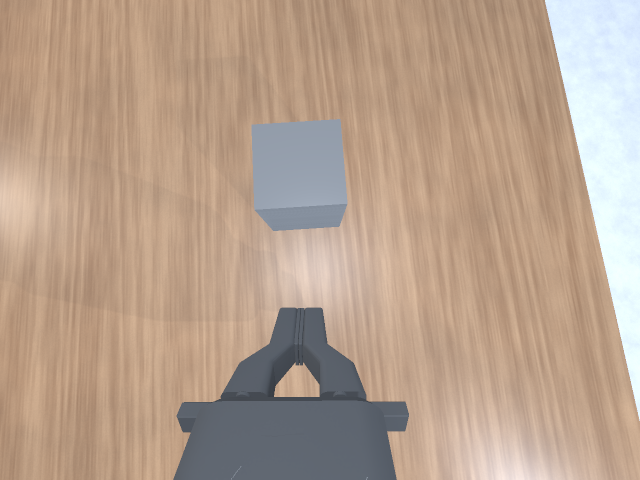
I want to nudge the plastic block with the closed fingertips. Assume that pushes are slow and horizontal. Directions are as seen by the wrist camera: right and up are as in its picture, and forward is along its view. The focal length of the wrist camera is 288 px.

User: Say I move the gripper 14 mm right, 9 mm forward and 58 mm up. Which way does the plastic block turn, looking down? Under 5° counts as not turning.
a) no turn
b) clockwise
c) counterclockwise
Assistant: c
